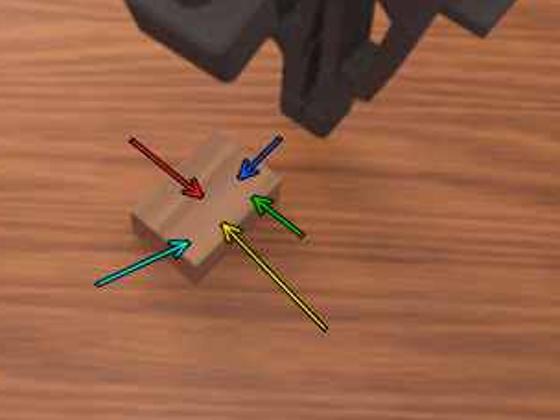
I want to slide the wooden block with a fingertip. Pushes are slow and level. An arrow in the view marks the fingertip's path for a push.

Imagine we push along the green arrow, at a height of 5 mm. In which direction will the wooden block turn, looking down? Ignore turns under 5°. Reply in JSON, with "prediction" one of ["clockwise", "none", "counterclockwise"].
{"prediction": "counterclockwise"}
